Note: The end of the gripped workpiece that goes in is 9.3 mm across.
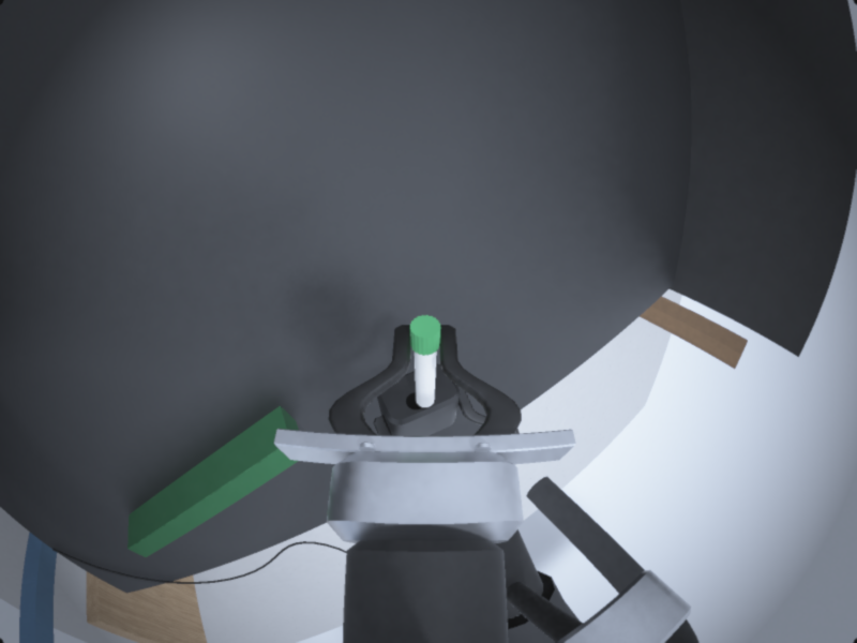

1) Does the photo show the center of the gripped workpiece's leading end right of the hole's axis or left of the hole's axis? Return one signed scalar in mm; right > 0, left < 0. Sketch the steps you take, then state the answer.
Leading end at (425, 400), hole at (415, 401)
Gap along the axis ≈ 1.4 mm
Pushed straight in, it lands at (425, 401)
Its miss has a component of 9.3 px right
Scale that way ≈ 1.91 px/mm
Offset = 9.3 / 1.91 = 4.9 mm
=> 4.9
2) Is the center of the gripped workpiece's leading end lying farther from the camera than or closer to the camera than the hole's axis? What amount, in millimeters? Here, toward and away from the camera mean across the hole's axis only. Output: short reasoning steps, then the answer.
Leading end at (425, 400), hole at (415, 401)
Gap along the axis ≈ 1.4 mm
Pushed straight in, it lands at (425, 401)
Its miss has a component of 0.8 px closer to the camera
Scale that way ≈ 1.67 px/mm
Offset = 0.8 / 1.67 = 0.5 mm
=> 0.5 mm closer
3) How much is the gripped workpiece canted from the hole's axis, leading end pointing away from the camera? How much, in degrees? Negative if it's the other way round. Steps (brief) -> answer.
Leading end at (425, 400)
50 mm back along its center line: (425, 340)
If it were straight, that would be at (425, 340)
The difference has a component of 0.0 px closer to the camera
At about 1.96 px/mm, that's 0.0 / 1.96 = 0.0 mm
Its rear end leans asin(0.0 / 50) = 0° that way
=> 0
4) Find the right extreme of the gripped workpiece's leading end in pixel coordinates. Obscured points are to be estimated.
(433, 400)
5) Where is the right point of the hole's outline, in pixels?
(425, 400)
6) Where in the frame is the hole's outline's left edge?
(405, 401)
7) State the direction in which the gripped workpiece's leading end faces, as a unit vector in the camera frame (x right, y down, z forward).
[-0.01, 0.67, 0.74]
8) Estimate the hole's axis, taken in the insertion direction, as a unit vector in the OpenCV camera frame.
[-0.01, 0.67, 0.74]
